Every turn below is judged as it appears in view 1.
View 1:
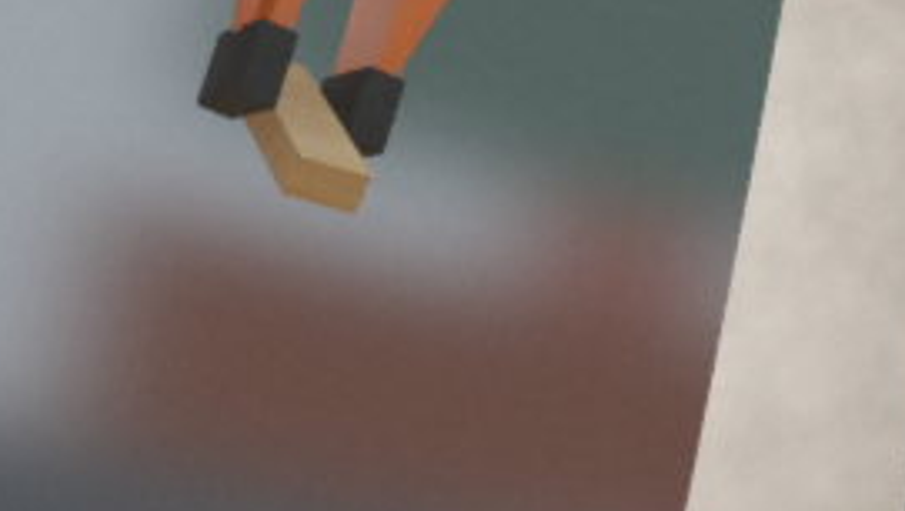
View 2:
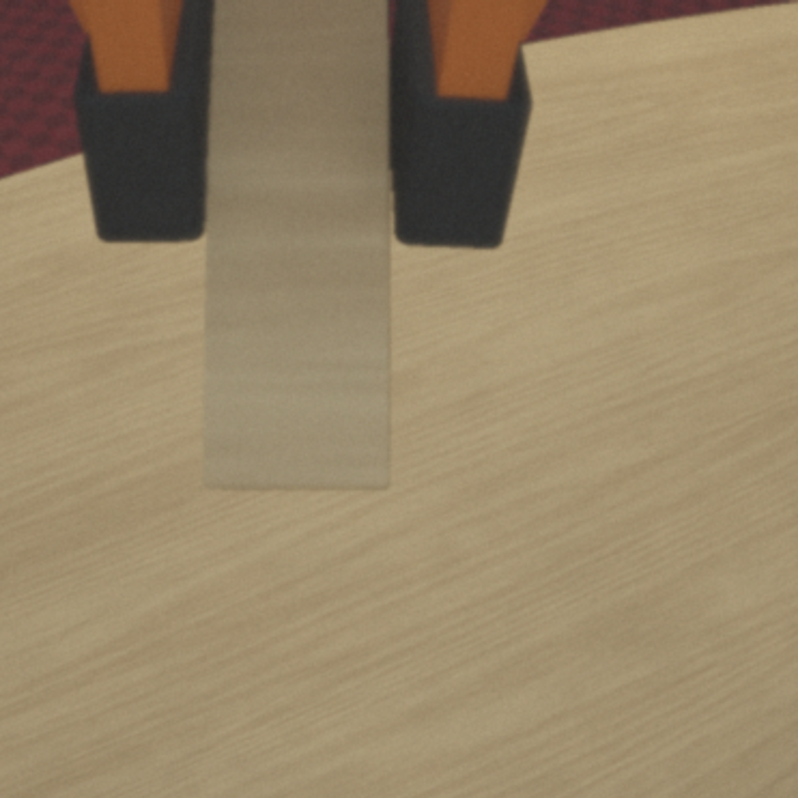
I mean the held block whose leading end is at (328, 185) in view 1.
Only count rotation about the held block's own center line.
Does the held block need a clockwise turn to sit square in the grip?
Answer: Yes
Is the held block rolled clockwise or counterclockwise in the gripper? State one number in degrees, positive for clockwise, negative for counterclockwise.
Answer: -6
